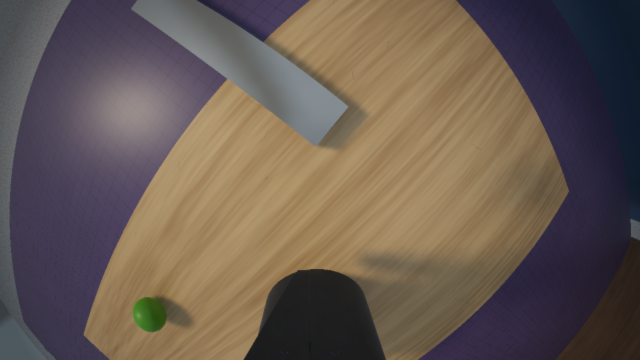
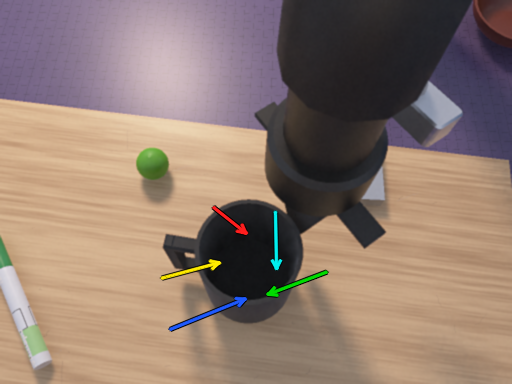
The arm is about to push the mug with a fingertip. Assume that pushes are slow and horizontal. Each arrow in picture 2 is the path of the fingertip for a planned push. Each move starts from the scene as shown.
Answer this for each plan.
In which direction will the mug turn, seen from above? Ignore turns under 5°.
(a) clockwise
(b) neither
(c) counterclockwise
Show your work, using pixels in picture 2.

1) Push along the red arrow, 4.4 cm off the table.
Center of mass: (242, 267)
Path: (213, 207) to (245, 233)
Looking along the push, its line passes 2.7 cm left of the center of mass.
Pushing on the left turns it clockwise.
Answer: a

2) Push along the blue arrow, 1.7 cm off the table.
Center of mass: (242, 267)
Path: (170, 329) to (244, 299)
Looking along the push, its line passes 2.3 cm right of the center of mass.
Pushing on the right turns it counterclockwise.
Answer: c
